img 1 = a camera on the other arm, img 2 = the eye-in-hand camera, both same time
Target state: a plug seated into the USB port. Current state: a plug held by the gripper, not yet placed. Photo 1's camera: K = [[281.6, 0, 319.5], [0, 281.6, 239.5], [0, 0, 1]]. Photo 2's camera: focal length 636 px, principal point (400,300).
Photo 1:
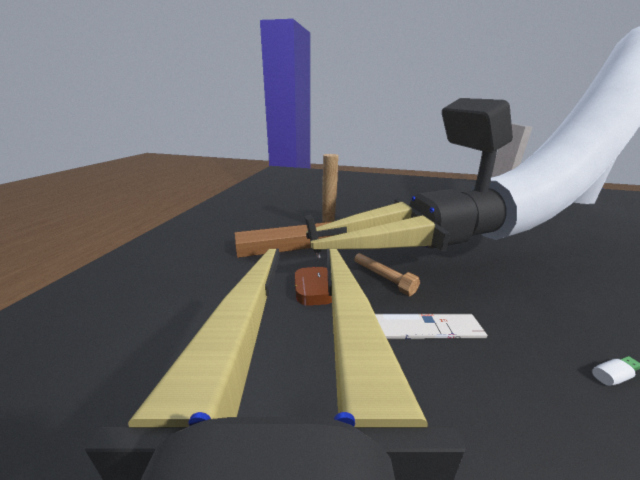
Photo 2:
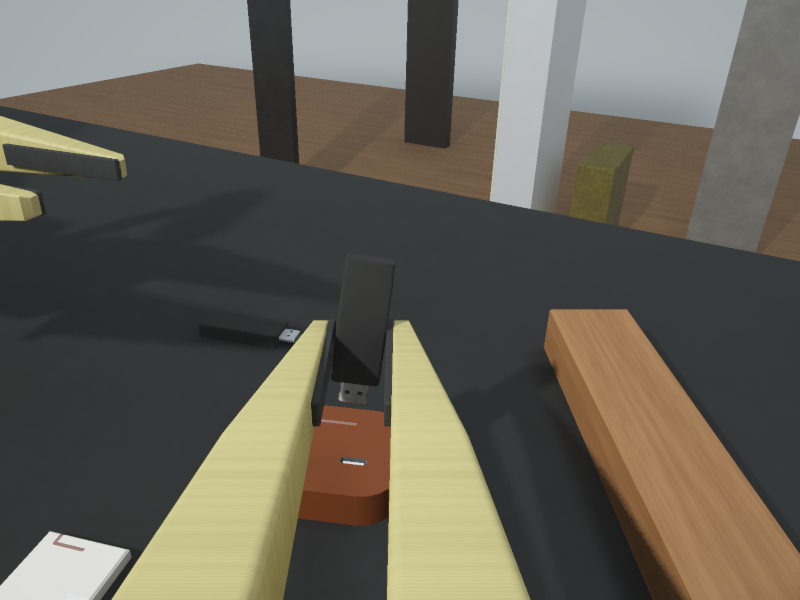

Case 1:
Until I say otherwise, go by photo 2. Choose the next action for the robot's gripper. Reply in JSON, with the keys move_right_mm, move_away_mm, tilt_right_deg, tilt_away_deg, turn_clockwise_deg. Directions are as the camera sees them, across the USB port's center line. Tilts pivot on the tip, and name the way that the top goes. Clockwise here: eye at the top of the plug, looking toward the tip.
{"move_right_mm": -0.1, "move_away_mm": -0.8, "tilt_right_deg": -8, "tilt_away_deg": -11, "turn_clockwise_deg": 8}

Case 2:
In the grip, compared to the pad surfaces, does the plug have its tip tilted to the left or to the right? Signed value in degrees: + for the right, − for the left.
-8

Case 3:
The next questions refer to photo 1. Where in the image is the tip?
(318,256)

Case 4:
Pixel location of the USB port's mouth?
(318,274)

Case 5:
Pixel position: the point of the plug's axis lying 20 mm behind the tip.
(314,238)

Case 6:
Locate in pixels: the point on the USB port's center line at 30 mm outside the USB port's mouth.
(319,250)

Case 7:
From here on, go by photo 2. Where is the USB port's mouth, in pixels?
(353,461)

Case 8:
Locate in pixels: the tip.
(352,401)

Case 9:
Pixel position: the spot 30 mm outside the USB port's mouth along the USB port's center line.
(351,382)

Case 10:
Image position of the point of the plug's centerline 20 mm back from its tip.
(360,337)

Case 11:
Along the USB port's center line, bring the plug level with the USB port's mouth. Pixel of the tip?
(353,459)

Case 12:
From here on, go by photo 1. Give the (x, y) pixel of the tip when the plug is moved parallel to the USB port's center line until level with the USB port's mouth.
(318,274)
